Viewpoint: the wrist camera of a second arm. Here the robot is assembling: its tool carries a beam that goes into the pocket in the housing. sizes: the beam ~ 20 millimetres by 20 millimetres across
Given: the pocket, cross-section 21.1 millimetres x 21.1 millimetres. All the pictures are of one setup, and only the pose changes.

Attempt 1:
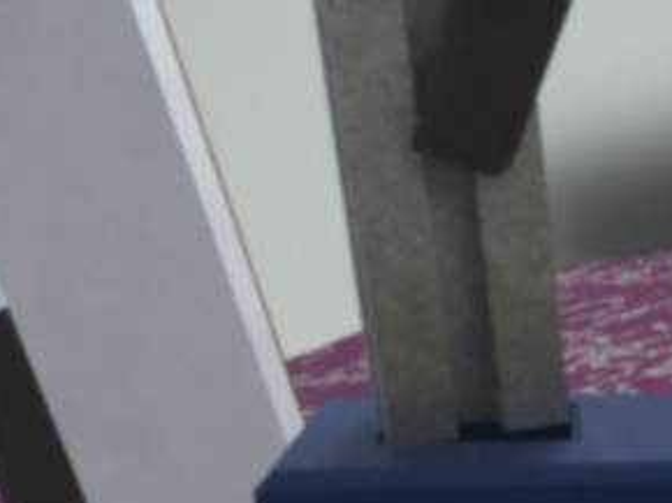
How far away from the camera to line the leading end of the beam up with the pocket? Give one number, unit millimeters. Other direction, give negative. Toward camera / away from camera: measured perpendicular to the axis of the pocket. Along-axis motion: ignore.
+2.7
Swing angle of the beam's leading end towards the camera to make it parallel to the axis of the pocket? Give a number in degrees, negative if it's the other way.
+5
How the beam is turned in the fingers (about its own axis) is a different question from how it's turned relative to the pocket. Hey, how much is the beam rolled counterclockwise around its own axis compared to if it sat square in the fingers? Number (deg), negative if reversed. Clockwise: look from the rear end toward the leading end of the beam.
-6
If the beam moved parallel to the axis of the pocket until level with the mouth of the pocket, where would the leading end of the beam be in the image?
(469, 426)

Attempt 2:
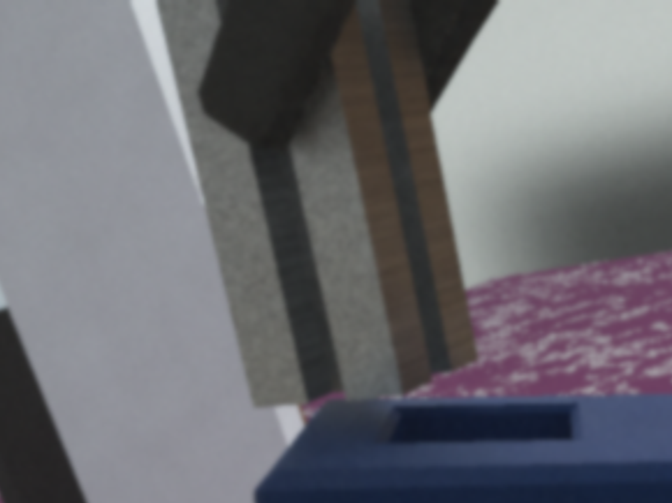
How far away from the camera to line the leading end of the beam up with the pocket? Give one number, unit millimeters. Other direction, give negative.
-9.2
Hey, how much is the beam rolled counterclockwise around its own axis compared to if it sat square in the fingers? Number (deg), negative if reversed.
-1
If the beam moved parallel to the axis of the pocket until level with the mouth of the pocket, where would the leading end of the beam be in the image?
(371, 411)

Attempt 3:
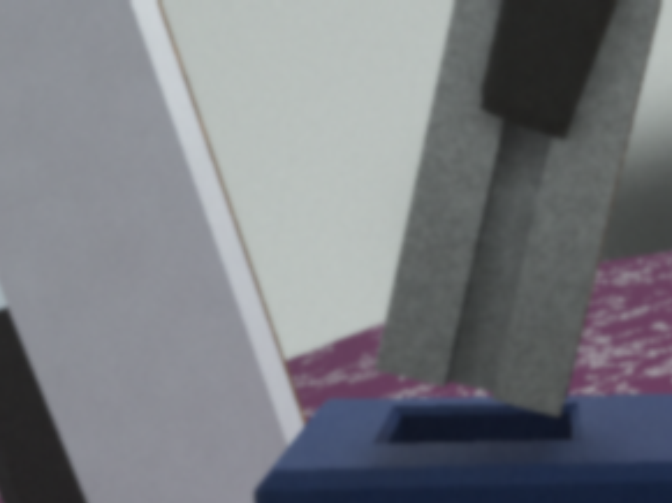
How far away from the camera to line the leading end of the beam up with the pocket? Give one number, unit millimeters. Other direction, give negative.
+6.7
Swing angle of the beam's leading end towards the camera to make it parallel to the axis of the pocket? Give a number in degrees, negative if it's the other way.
-2
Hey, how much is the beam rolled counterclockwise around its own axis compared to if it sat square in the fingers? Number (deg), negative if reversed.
-1
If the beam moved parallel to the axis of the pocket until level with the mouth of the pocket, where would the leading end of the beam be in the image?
(479, 433)

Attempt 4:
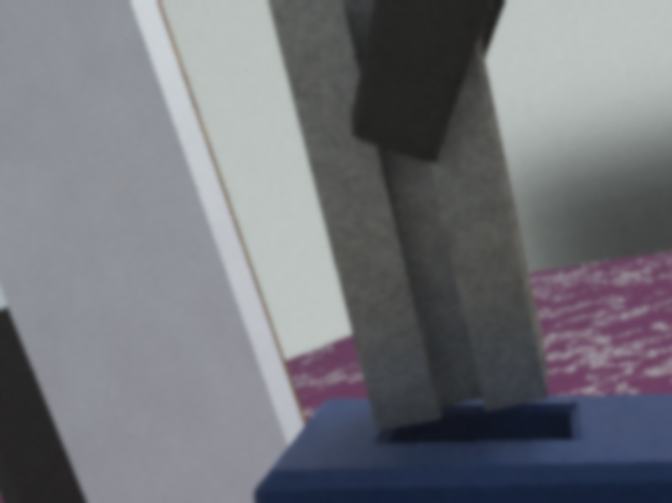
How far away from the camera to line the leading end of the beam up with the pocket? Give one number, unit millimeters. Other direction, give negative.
-5.4
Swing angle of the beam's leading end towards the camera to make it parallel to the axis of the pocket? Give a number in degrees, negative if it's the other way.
+4
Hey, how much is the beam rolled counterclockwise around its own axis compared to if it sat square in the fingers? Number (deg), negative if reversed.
0
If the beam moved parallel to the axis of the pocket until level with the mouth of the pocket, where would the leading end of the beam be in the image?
(467, 413)

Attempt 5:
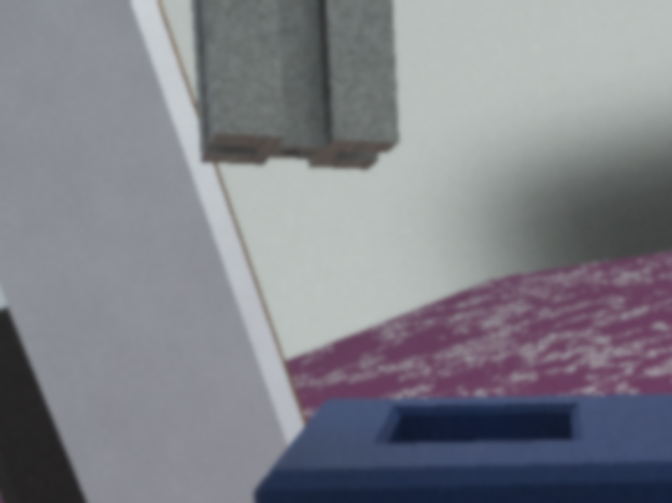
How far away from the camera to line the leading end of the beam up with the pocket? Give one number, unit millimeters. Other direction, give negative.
-11.9
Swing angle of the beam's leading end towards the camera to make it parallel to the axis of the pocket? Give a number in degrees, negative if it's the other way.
-11
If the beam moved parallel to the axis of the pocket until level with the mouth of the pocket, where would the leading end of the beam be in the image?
(316, 409)

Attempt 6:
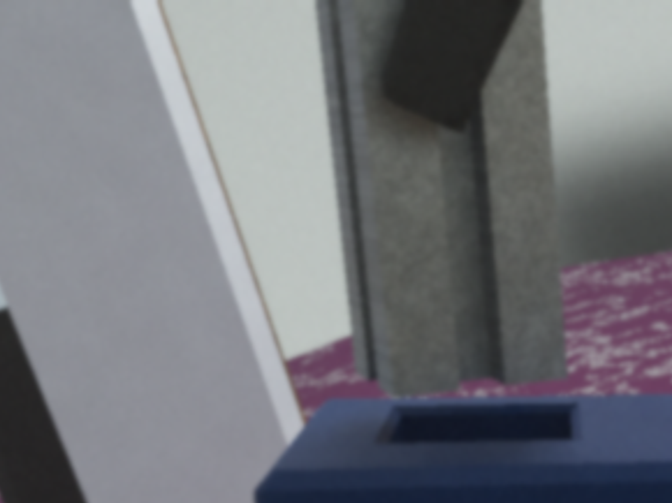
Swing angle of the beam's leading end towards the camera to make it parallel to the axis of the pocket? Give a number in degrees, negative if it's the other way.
0
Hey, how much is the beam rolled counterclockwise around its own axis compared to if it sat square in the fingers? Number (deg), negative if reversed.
+19
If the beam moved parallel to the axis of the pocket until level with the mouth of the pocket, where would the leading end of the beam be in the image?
(461, 422)

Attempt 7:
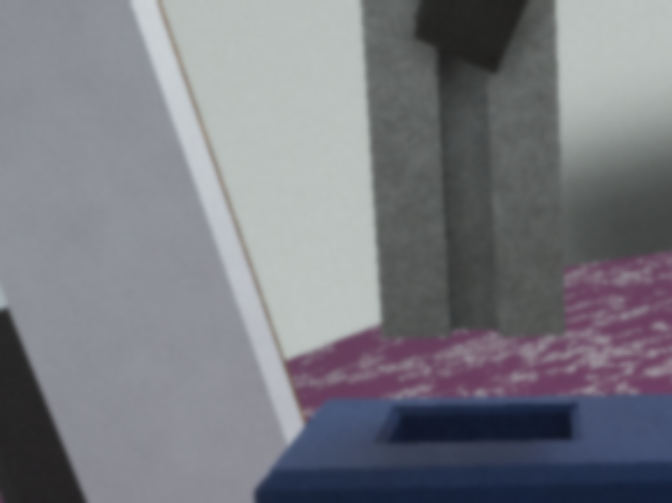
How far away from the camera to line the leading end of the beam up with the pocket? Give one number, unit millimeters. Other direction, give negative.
0.0
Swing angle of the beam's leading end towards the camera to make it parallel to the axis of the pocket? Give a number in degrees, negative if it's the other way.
0
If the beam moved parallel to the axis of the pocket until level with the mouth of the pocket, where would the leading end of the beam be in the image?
(482, 421)

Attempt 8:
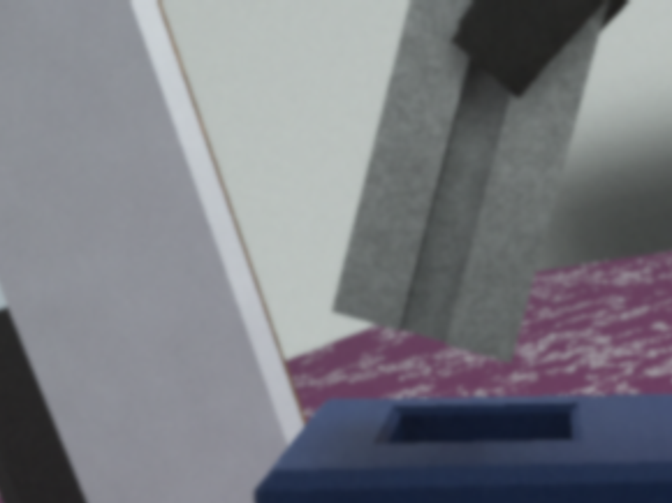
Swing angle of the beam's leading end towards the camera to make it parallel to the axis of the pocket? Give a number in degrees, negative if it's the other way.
-6
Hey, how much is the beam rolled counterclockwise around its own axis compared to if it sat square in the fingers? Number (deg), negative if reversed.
0
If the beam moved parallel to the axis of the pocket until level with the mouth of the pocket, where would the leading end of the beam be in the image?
(431, 422)
